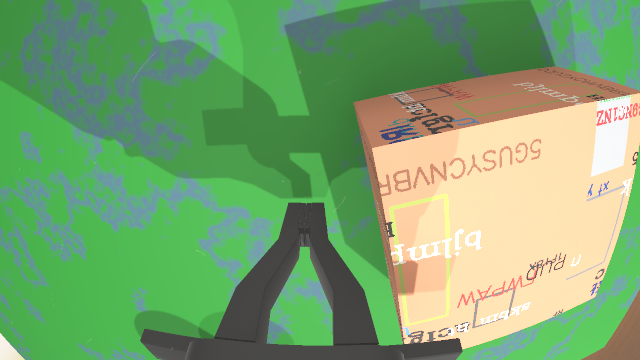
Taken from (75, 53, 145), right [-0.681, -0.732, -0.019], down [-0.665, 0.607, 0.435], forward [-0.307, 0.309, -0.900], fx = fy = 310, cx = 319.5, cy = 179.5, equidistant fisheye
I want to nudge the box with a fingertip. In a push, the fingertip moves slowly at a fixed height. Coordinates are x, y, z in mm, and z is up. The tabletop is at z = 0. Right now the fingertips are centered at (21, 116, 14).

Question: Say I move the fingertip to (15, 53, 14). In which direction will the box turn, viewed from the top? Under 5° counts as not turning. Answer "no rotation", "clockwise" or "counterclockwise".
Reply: clockwise

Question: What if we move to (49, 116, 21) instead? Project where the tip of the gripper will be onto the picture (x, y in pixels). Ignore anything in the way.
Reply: (263, 182)
